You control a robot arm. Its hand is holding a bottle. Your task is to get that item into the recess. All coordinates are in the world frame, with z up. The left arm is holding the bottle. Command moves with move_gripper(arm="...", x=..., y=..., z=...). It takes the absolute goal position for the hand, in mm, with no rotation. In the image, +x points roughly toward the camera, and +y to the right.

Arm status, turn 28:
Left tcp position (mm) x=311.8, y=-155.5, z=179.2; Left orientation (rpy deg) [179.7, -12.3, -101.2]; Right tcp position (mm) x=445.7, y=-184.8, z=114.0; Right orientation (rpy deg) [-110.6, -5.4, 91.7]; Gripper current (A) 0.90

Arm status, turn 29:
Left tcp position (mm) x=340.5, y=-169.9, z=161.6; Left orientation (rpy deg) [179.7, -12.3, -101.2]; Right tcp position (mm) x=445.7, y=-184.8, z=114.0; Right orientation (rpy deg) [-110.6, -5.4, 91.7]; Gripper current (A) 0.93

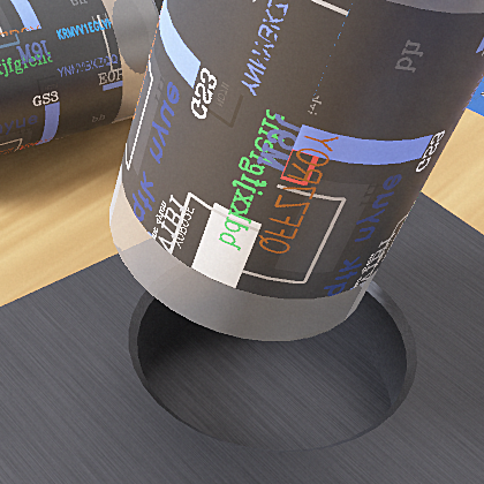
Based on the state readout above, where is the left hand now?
x=340.5, y=-169.9, z=161.6

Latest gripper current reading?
0.93 A

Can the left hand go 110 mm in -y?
move_gripper(arm="left", x=340.5, y=-279.9, z=161.6)

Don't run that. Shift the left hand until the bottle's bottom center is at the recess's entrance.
move_gripper(arm="left", x=343.0, y=-160.0, z=137.0)
